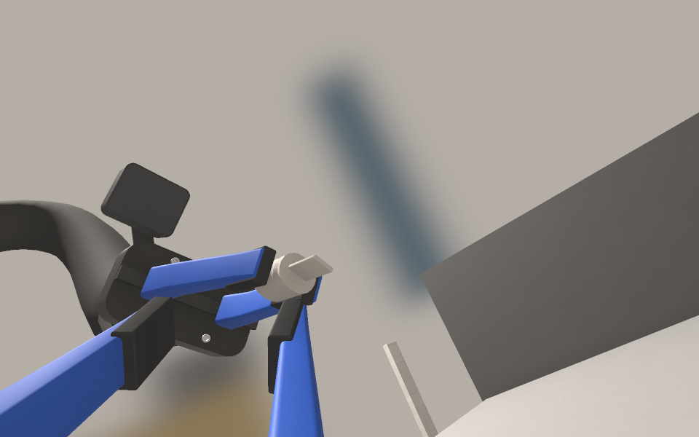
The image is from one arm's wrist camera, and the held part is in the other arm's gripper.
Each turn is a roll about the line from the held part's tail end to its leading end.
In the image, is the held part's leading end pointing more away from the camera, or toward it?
Toward

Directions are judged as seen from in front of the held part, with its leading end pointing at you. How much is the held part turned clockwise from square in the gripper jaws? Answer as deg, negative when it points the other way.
13
